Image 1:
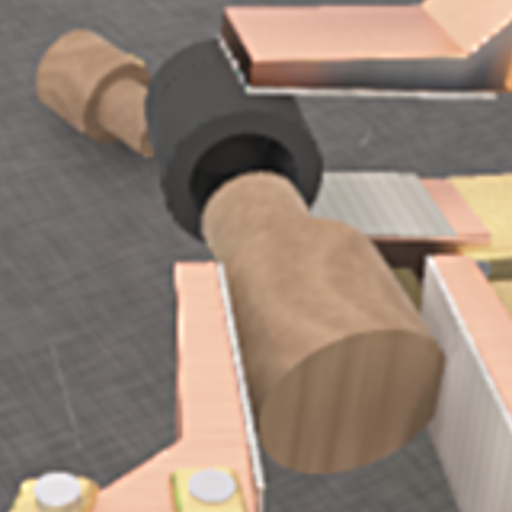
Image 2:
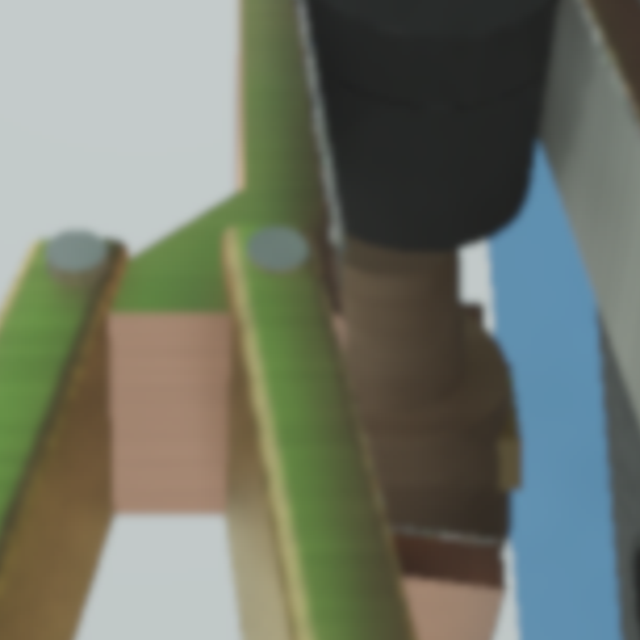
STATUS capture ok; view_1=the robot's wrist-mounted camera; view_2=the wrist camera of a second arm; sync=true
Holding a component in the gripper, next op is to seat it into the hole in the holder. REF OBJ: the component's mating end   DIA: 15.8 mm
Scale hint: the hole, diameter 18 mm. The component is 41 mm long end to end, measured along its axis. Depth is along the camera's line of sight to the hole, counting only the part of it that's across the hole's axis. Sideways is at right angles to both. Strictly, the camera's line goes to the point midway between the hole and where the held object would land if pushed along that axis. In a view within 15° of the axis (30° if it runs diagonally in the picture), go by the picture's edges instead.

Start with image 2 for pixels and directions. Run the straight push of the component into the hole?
Not yet. Tilt the component's rear end 7° to the left and 8° away from the viewer, pivoting on its tip. Shift the component 1.1 mm to the right and 1.1 mm toward the viewer. Then slide it straight in.
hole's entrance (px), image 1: (243, 181)
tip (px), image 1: (249, 213)
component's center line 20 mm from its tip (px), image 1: (296, 297)
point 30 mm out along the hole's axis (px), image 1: (282, 287)
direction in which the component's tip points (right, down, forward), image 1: [-0.22, -0.58, 0.78]
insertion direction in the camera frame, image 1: [-0.07, -0.51, 0.86]
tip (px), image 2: (390, 235)
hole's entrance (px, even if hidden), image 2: (407, 167)
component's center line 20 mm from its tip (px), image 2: (398, 376)
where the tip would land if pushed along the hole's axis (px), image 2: (397, 159)
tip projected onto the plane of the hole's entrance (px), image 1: (236, 176)

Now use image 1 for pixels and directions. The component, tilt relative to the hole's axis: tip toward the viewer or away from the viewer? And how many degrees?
9° toward

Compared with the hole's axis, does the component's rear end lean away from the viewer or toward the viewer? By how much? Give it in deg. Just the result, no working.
9° away
